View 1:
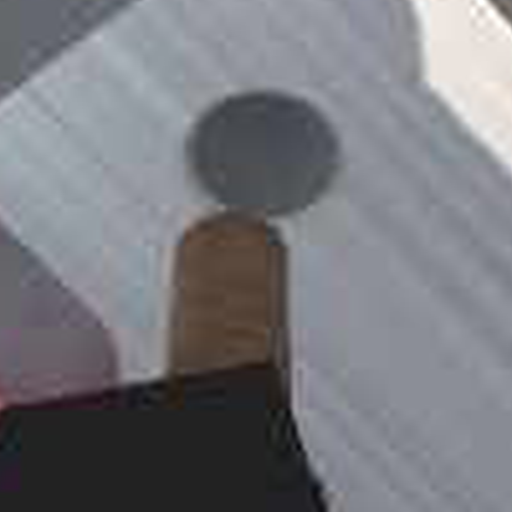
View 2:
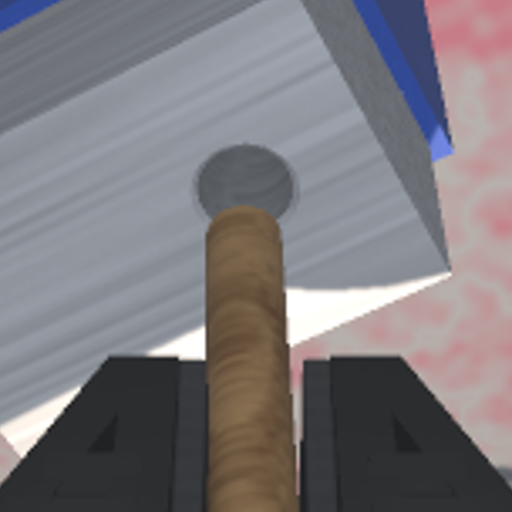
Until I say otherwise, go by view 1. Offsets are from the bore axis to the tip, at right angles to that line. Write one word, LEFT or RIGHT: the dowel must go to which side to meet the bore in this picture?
RIGHT

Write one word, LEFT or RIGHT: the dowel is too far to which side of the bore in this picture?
LEFT

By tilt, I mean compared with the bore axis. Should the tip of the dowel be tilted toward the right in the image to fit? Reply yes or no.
yes

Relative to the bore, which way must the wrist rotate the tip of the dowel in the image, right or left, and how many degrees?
Right, 3 degrees

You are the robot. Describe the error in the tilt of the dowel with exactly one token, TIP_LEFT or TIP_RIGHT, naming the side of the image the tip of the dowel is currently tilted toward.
TIP_LEFT
